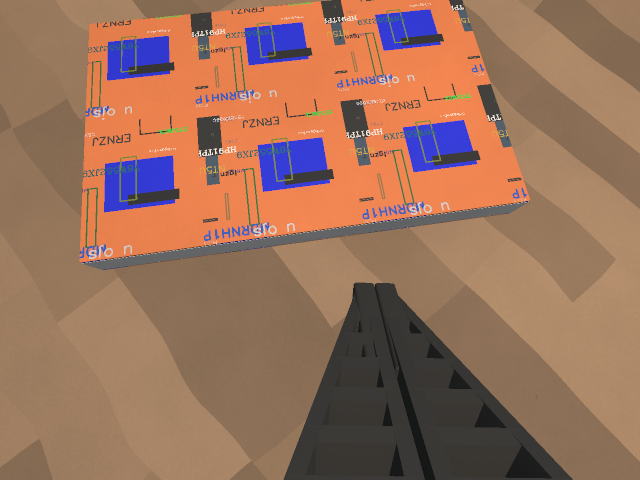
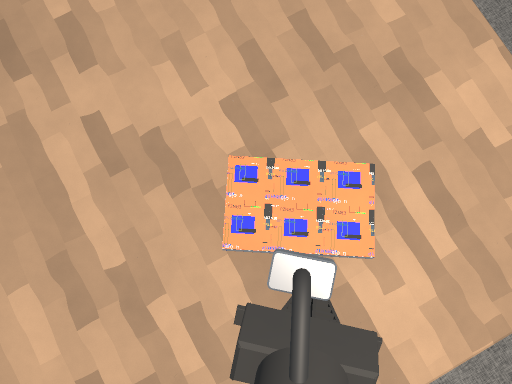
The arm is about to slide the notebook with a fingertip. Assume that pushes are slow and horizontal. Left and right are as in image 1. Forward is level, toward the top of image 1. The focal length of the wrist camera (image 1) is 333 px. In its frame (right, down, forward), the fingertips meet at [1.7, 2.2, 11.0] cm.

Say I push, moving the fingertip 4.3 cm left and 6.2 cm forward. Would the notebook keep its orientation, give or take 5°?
No
